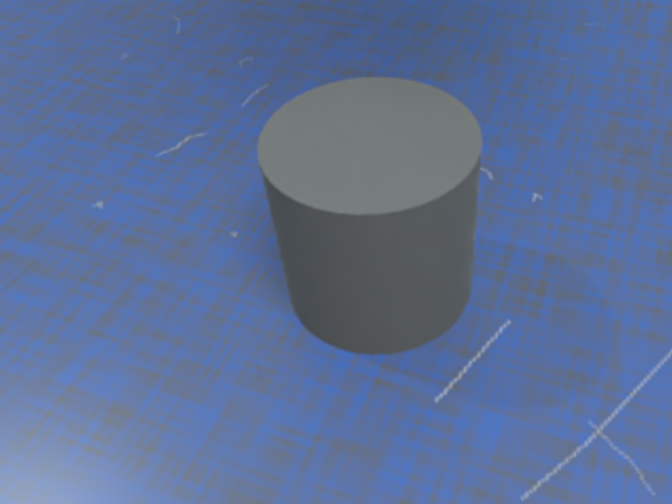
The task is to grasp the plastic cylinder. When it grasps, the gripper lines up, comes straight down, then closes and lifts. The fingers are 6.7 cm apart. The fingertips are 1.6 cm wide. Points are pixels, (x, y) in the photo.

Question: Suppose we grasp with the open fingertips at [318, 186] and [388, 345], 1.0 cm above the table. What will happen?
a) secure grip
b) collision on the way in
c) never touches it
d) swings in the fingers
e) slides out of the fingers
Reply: a
